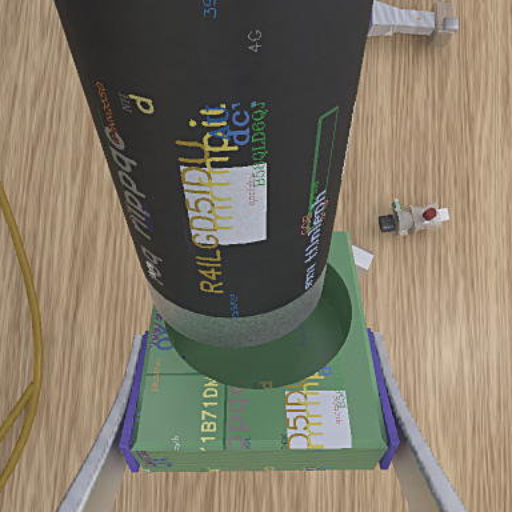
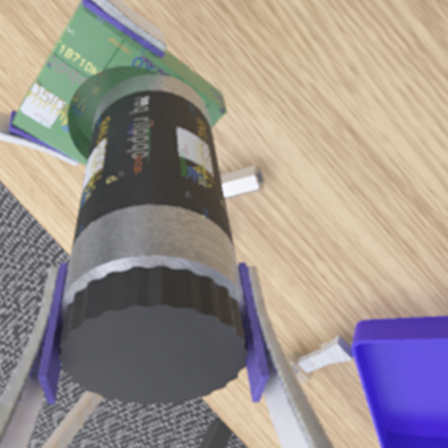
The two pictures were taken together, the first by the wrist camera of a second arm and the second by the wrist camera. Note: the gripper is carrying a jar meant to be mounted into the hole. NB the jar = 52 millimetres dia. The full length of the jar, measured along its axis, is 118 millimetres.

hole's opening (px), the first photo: (257, 304)
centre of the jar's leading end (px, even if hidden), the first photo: (236, 277)
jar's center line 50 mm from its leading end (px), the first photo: (226, 126)
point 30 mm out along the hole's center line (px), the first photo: (257, 229)
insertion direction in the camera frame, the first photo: [0.01, 0.58, 0.82]
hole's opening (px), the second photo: (128, 126)
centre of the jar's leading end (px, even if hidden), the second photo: (152, 128)
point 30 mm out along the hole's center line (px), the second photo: (126, 164)
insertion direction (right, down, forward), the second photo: [0.00, -0.71, 0.71]
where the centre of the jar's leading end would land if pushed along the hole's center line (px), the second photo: (152, 126)
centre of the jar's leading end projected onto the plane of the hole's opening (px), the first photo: (237, 281)
